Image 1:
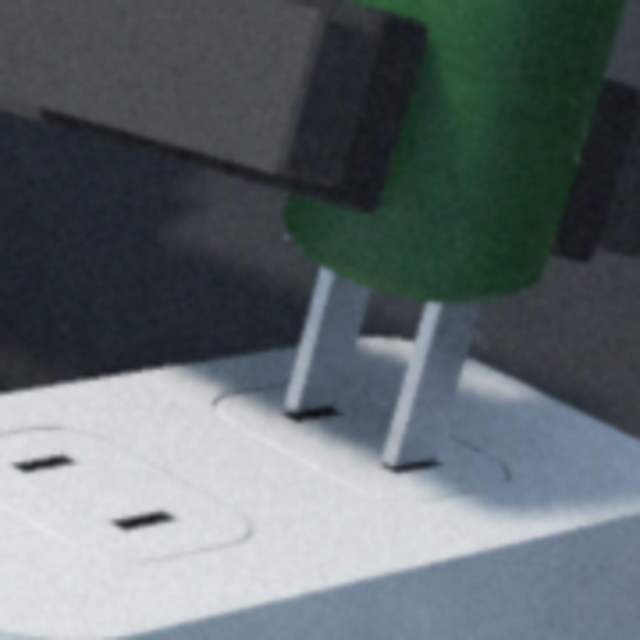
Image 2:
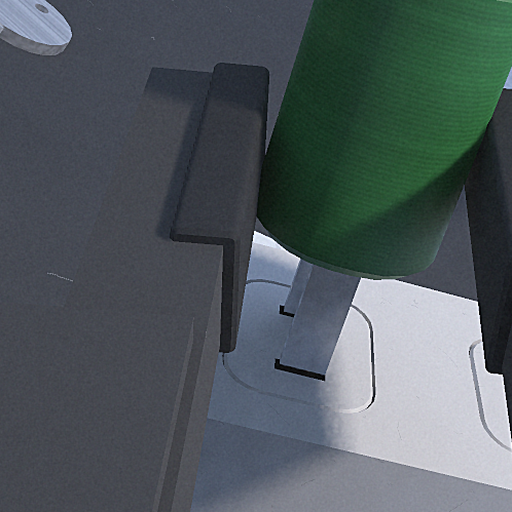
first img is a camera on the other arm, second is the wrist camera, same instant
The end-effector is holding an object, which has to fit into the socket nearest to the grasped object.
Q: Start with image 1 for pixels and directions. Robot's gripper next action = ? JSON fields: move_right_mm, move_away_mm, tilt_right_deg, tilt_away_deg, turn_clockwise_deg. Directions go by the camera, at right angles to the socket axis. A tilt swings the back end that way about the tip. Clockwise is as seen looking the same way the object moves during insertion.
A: {"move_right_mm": 0.3, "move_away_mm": -0.1, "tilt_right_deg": -1, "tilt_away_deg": 1, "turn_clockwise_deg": 0}
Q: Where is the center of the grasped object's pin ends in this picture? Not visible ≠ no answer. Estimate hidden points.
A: (359, 434)
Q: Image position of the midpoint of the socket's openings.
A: (361, 439)
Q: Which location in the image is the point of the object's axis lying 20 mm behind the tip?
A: (415, 236)
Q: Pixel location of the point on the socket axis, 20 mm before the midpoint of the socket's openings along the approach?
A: (412, 238)
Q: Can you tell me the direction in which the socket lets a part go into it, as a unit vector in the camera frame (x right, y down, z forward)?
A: [-0.17, 0.86, 0.47]
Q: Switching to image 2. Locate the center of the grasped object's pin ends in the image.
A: (303, 341)
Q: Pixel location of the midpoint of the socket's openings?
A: (301, 341)
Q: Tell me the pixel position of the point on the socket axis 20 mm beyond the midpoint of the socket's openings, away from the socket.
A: (345, 222)
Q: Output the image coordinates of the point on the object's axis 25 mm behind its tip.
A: (357, 187)
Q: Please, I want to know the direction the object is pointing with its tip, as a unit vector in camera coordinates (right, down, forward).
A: [-0.31, 0.87, 0.39]
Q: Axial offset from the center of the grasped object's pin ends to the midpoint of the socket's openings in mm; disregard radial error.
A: 0 mm
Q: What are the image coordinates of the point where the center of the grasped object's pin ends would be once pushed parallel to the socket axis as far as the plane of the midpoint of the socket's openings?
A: (302, 343)
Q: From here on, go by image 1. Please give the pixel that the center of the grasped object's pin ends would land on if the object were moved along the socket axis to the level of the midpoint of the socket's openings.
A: (358, 438)
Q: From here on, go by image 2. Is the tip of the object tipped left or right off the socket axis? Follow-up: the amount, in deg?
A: 0 degrees
